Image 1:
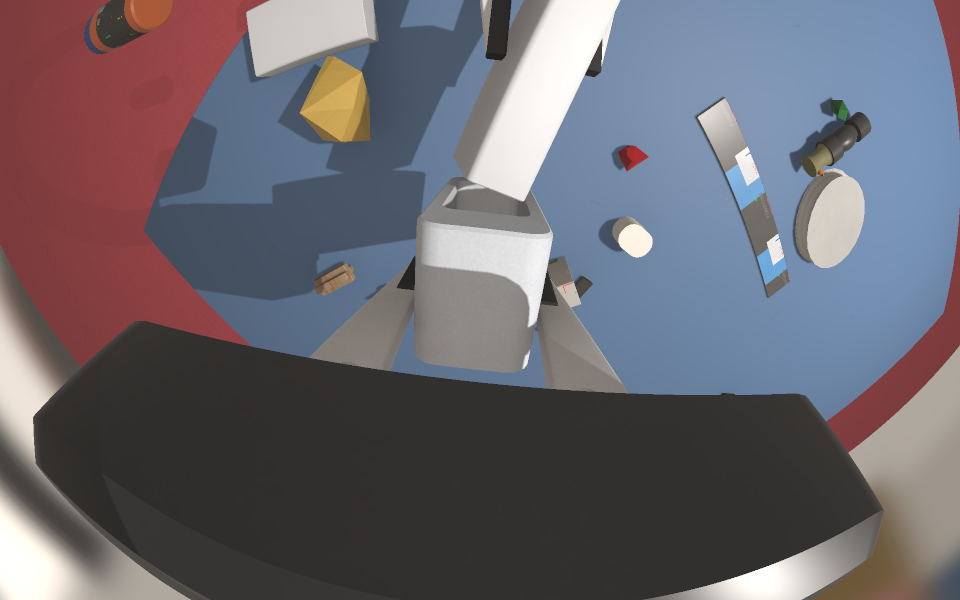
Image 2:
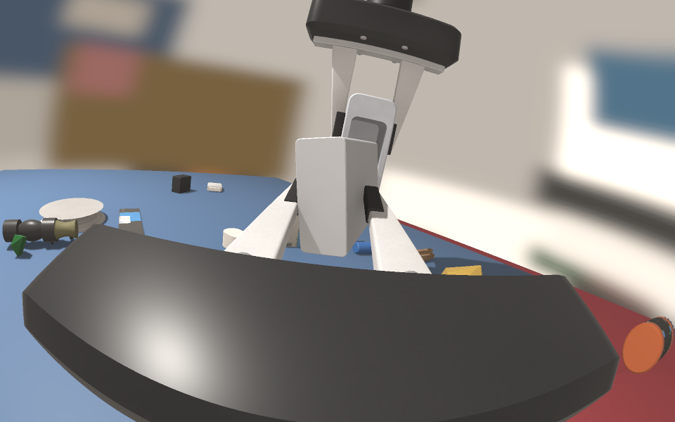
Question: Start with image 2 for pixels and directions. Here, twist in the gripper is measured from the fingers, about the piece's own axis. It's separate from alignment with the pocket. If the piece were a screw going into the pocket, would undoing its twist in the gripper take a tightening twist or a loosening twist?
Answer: It would take a tightening twist of 8 degrees.
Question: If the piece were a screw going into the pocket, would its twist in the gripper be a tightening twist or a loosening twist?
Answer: It would be a loosening twist of 8 degrees.
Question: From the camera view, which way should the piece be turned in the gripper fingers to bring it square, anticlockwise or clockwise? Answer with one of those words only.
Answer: clockwise
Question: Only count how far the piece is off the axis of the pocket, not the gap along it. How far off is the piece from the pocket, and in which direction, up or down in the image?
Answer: 16.1 mm down
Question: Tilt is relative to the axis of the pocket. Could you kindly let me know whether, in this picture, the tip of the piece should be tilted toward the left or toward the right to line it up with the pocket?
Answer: The tip should be tilted toward the left.
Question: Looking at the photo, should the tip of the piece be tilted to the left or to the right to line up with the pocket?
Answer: To the left.
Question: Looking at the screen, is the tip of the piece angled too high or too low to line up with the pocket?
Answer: Too low
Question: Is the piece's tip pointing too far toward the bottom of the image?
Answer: Yes
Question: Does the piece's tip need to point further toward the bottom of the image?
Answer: No
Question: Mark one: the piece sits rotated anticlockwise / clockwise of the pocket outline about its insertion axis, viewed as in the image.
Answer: anticlockwise
